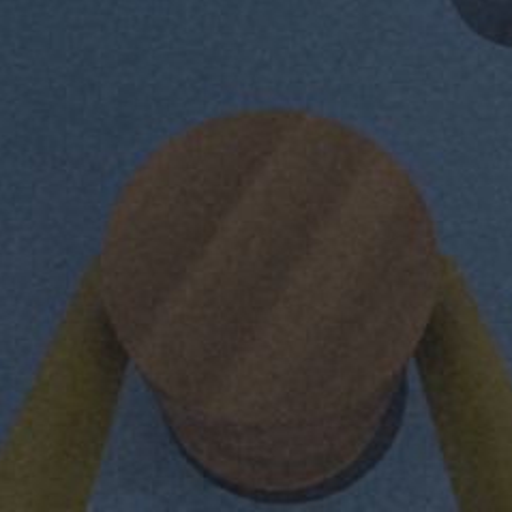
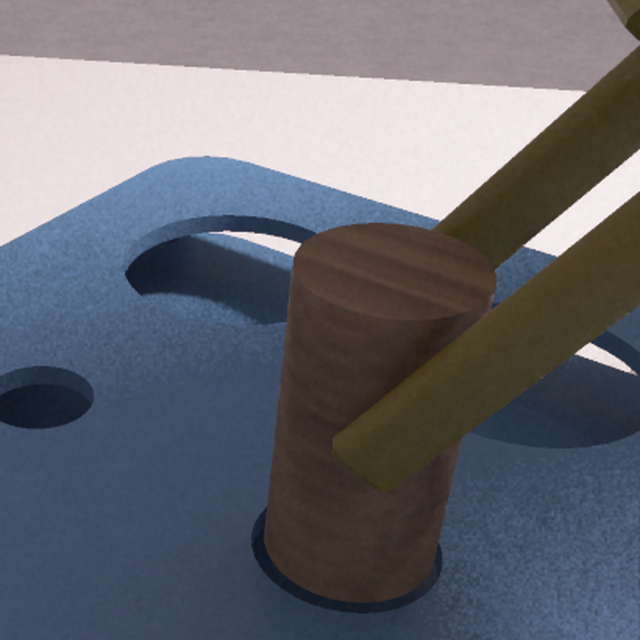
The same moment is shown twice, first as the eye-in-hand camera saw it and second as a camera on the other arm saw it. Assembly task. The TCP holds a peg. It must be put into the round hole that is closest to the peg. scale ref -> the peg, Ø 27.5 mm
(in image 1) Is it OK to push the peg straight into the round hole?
Yes. It's lined up and straight, so push it straight in.
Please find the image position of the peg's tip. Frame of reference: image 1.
(275,383)
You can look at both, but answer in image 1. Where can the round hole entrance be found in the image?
(283,383)
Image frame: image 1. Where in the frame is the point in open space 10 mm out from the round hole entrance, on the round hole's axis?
(283,367)
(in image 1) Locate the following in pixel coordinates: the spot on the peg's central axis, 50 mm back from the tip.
(269,264)
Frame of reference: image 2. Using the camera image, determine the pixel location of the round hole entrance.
(345,545)
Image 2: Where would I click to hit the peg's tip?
(348,542)
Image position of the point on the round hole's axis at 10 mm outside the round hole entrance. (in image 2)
(353,499)
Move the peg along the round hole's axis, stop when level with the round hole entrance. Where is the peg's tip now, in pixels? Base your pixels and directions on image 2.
(347,550)
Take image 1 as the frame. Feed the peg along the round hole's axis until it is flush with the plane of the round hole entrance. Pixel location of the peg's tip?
(275,385)
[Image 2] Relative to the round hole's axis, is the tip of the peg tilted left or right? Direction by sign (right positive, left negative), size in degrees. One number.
-0.1
